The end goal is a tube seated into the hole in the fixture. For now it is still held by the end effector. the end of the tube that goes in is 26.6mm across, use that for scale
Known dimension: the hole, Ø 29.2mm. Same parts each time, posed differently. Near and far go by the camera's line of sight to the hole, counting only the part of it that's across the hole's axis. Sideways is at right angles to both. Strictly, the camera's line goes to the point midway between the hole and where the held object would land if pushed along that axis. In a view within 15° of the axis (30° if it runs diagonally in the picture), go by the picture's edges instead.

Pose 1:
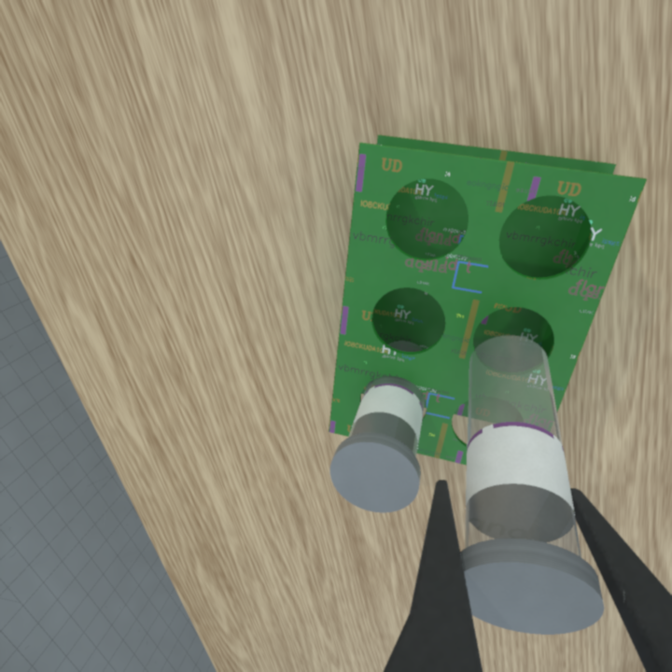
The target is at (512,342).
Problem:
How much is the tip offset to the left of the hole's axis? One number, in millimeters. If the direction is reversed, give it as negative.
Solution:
2.8
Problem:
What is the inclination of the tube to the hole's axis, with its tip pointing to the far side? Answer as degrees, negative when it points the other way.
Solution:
-11
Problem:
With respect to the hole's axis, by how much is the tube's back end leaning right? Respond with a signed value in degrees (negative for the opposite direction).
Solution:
-2
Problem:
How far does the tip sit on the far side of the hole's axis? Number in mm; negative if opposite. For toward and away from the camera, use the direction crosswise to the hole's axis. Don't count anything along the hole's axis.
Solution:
1.4

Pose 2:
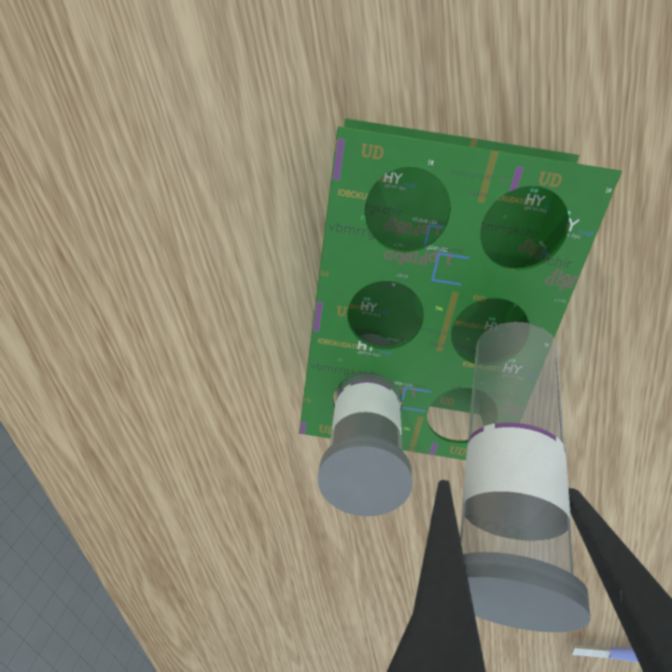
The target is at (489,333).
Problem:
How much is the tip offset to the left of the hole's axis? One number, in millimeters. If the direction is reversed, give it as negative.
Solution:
-6.0
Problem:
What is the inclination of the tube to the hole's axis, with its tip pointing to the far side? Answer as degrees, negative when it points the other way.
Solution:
-10
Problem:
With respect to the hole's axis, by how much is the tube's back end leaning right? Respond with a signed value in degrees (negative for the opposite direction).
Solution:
-18

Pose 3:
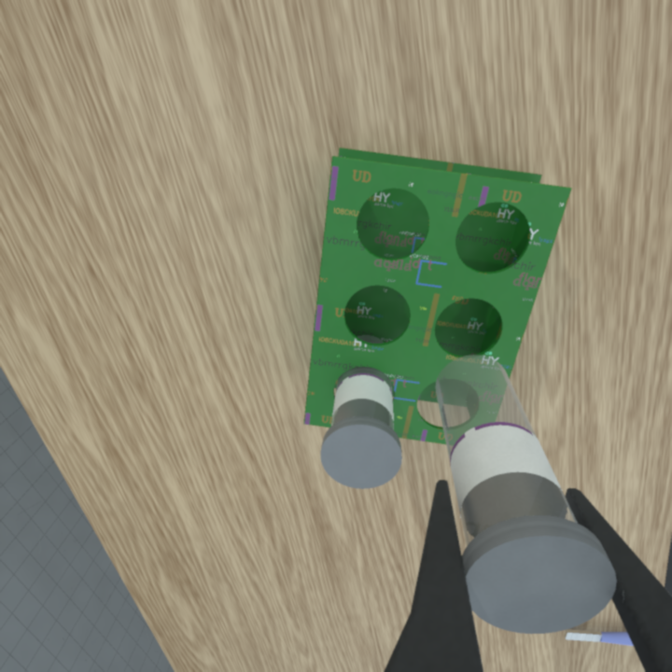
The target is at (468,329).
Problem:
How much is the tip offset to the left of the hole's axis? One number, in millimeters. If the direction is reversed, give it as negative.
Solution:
6.4
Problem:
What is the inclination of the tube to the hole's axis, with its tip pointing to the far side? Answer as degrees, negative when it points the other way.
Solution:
0
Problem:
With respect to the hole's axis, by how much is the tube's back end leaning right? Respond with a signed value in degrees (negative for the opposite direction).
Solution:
0
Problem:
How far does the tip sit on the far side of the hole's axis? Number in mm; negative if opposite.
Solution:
3.4

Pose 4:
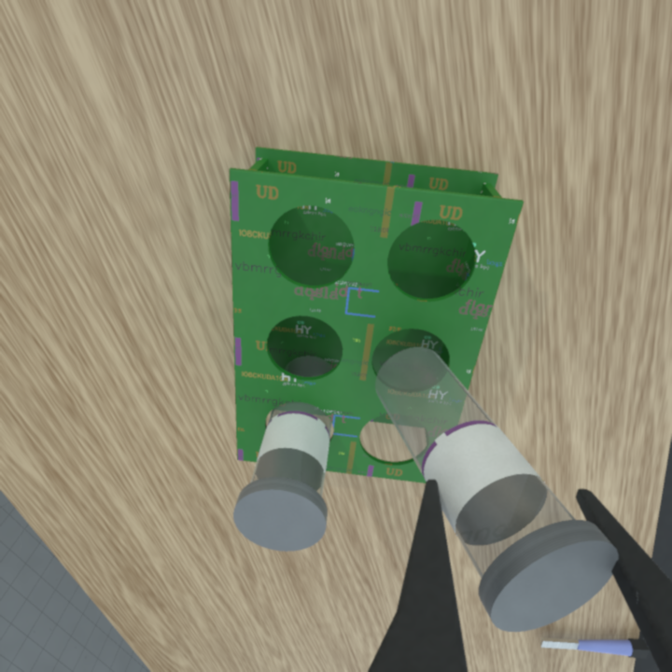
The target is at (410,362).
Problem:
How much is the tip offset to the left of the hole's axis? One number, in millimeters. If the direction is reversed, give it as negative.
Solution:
1.3
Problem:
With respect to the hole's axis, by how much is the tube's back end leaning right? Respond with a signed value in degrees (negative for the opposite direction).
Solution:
20
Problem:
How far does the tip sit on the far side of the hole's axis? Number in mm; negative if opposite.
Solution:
1.8

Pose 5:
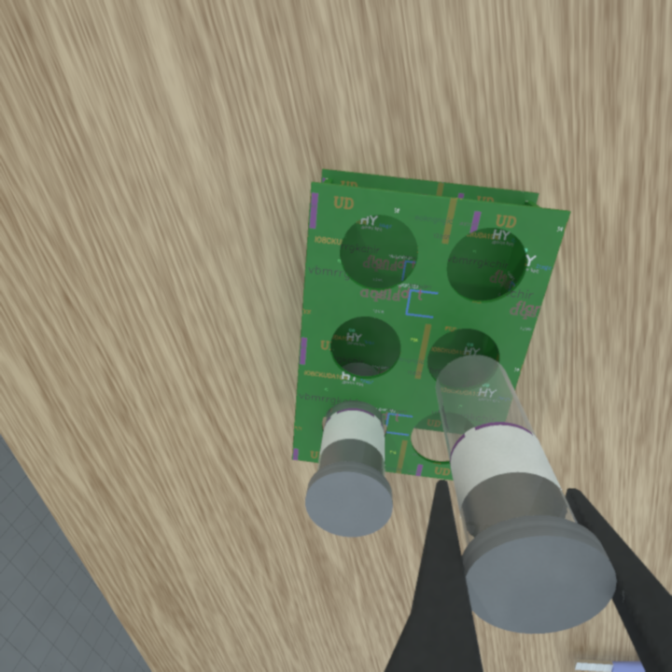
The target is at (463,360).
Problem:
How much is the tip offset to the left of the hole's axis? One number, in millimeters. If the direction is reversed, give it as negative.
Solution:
0.0
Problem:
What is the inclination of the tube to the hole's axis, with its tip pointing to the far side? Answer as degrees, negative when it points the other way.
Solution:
0
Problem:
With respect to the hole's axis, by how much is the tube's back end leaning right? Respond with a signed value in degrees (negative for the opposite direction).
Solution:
0
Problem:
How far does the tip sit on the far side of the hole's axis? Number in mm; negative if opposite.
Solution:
0.0

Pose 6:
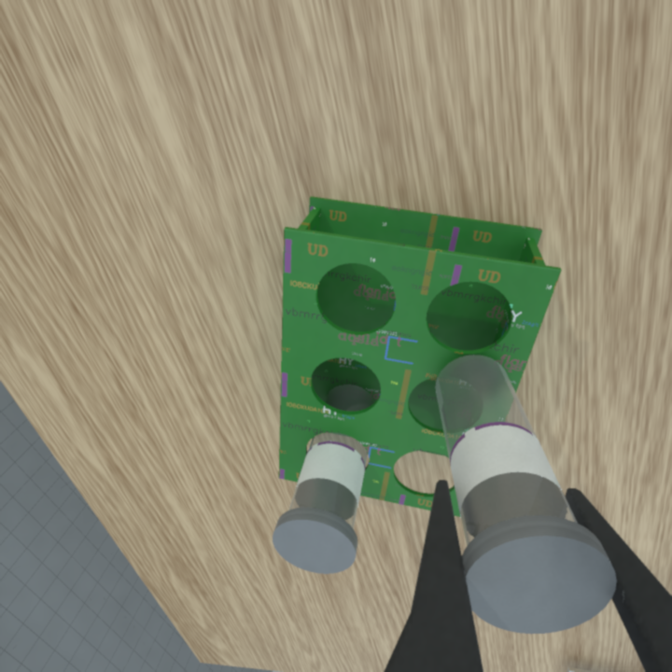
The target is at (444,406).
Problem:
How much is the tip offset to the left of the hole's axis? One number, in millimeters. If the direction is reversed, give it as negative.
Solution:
-10.1
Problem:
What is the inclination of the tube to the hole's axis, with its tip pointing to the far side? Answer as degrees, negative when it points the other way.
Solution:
5
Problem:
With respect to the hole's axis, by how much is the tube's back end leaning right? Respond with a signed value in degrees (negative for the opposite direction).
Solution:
7
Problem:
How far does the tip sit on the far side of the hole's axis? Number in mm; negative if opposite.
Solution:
-12.3

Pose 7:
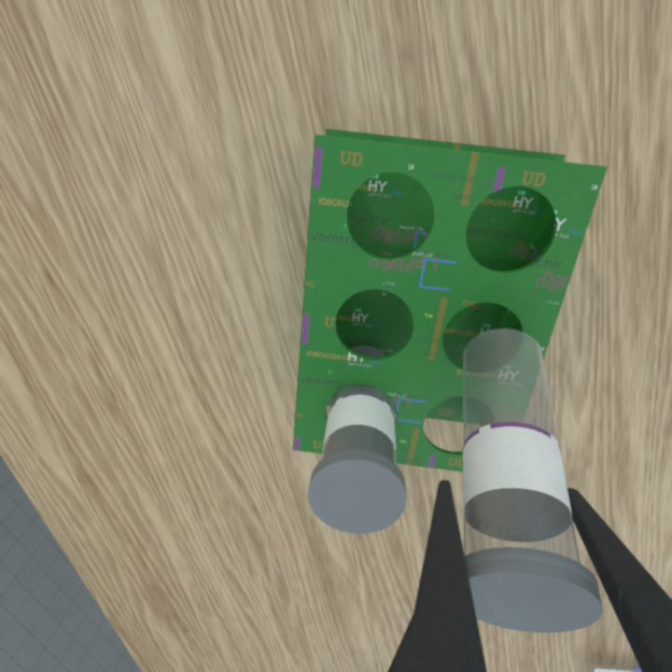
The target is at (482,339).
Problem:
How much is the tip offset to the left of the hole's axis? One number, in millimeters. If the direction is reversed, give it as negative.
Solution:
-3.6
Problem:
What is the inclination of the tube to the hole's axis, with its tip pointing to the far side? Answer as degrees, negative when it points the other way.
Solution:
-10
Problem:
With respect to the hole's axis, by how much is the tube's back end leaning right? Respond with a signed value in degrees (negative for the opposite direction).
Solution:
-13
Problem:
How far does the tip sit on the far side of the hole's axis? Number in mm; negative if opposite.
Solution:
4.6
